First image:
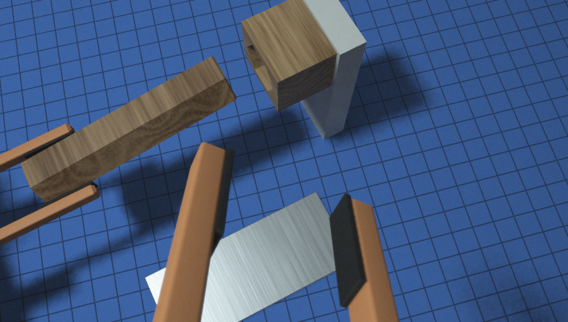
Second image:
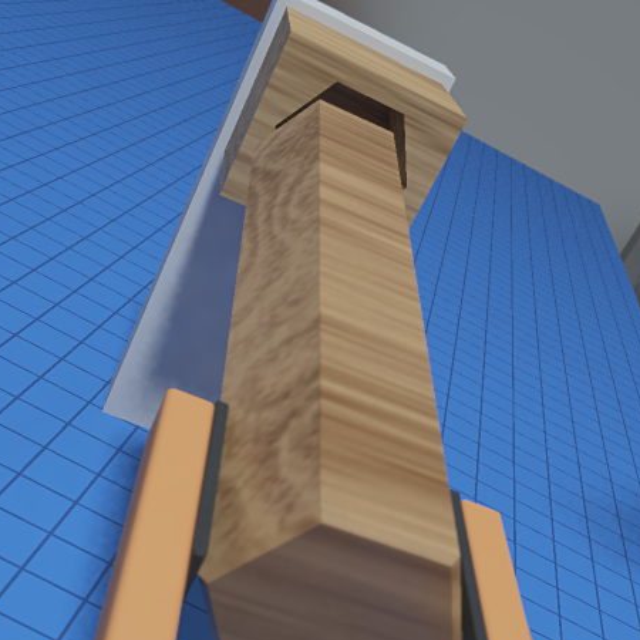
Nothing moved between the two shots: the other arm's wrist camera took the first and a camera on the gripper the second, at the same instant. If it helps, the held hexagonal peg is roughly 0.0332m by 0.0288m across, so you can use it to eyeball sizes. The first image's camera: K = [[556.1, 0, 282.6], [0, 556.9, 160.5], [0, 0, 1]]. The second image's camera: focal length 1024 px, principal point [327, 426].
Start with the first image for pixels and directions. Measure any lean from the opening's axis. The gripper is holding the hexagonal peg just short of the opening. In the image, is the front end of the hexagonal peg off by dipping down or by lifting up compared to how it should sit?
up

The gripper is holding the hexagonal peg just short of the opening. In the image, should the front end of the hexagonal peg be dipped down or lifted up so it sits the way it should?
down

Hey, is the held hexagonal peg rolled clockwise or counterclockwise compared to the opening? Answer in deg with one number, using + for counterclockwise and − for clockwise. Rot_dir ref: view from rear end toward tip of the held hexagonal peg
1

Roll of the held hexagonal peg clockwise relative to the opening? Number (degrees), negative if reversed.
-1

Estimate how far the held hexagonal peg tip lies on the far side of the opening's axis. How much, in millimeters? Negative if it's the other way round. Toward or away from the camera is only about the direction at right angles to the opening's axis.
2.6

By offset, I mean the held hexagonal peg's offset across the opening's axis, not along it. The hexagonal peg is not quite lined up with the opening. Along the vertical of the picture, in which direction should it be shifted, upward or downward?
Downward

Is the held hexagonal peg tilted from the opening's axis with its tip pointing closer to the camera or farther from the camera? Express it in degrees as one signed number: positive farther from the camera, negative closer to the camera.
-7

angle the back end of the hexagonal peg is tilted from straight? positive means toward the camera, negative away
-7°
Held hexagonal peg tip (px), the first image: [225, 77]
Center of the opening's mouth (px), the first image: [260, 68]
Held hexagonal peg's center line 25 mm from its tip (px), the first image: [188, 97]
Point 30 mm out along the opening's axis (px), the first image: [215, 90]
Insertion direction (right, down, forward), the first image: [0.88, -0.45, 0.16]
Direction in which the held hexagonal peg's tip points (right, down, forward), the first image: [0.87, -0.50, 0.03]
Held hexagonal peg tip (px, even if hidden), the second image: [326, 175]
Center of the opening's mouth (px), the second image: [342, 157]
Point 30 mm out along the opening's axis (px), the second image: [352, 196]
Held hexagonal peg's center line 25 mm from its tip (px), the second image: [327, 227]
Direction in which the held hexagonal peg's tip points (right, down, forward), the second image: [-0.01, -0.60, 0.80]
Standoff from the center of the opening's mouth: 21.0 mm
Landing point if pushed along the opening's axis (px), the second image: [321, 148]
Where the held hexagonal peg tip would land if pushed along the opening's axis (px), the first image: [256, 62]

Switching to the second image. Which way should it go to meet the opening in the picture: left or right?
Right

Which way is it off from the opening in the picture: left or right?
Left

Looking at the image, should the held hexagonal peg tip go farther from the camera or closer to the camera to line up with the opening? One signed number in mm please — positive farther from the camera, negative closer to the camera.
3.0

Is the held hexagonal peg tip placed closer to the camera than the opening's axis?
Yes
